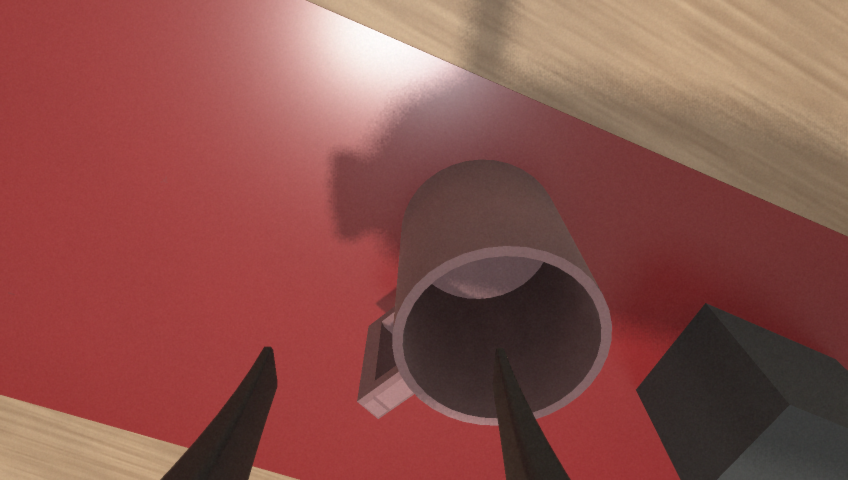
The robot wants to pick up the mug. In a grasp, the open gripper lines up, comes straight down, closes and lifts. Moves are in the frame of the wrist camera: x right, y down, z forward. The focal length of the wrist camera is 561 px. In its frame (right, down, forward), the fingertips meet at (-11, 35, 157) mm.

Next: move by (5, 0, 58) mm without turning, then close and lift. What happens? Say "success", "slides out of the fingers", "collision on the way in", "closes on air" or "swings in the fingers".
success
